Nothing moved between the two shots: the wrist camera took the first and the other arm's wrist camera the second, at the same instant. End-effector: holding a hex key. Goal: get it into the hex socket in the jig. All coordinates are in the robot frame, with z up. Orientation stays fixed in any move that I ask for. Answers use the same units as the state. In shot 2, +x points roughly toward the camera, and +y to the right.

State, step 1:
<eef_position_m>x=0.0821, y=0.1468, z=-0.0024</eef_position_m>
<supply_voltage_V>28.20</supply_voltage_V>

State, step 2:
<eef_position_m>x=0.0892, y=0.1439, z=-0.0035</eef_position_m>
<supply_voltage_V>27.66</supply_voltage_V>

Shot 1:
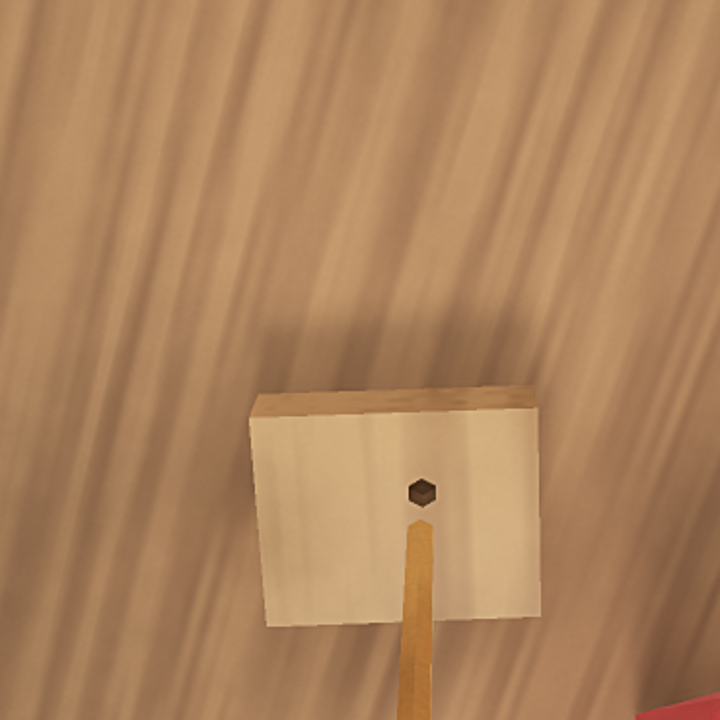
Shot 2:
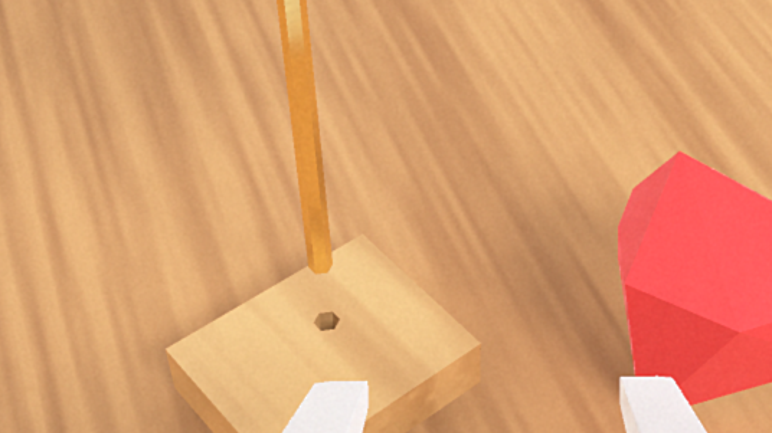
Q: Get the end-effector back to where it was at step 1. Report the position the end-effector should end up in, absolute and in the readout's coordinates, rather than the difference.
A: x=0.0821, y=0.1468, z=-0.0024

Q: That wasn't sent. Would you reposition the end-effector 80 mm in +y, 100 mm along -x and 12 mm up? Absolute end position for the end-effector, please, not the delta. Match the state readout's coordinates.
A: x=-0.0108, y=0.2239, z=0.0085
